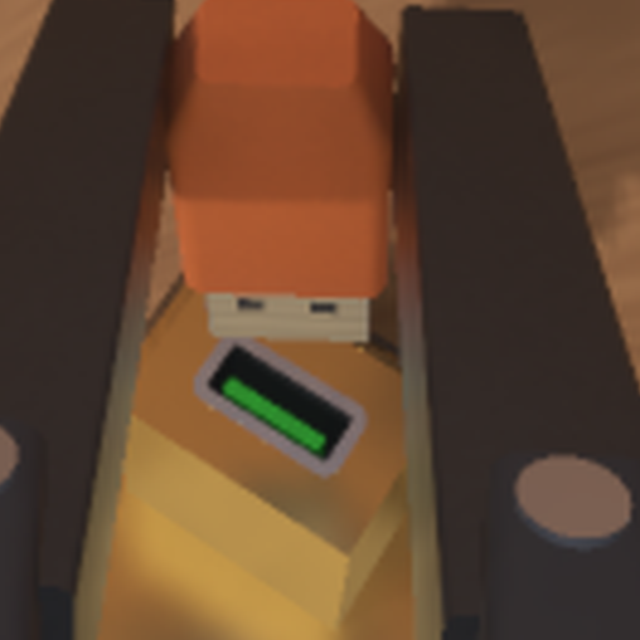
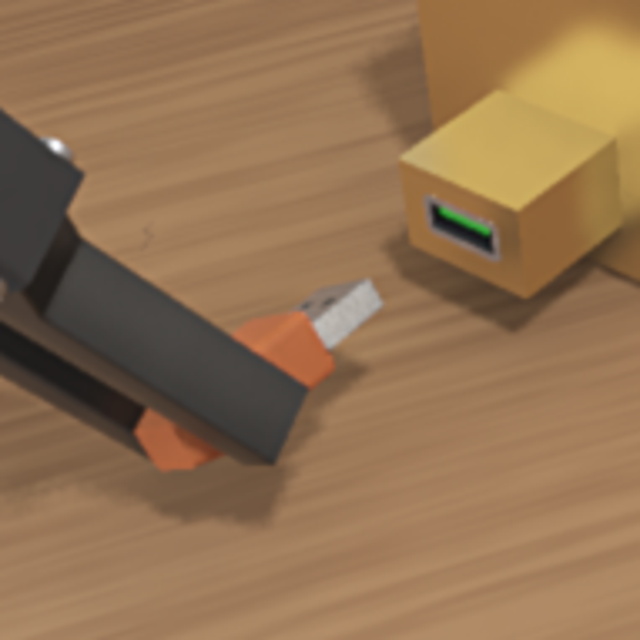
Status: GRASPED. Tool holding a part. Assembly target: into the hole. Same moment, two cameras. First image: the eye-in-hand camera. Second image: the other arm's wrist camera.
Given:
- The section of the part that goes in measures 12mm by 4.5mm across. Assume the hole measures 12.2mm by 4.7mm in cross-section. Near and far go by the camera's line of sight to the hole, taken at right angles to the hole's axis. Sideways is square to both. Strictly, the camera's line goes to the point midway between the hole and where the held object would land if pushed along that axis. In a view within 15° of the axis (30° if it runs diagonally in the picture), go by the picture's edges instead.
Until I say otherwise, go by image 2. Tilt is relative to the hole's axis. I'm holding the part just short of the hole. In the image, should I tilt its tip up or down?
Down

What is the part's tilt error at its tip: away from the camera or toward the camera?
The tip is off by 2° away from the camera.

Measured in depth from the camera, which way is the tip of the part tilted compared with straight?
Away from the camera

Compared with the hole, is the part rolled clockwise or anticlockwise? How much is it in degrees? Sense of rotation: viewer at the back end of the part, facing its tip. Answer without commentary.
30° anticlockwise

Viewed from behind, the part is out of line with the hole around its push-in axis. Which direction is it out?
Counterclockwise
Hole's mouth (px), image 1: (279, 401)
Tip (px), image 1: (290, 312)
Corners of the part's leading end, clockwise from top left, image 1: (213, 282), (370, 288), (369, 343), (209, 337)
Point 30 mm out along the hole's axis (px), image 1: (288, 246)
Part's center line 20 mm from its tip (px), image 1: (284, 179)
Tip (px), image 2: (352, 296)
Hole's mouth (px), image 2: (461, 228)
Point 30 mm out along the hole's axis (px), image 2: (314, 335)
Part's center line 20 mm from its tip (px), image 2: (253, 376)
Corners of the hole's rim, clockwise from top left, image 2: (429, 201), (491, 229), (494, 255), (433, 227)
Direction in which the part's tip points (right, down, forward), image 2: [0.61, -0.53, 0.59]
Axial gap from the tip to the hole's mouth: 21.5 mm
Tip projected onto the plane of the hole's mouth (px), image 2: (456, 220)
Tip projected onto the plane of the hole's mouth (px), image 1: (283, 417)

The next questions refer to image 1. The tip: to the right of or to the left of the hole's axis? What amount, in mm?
0.4 mm right
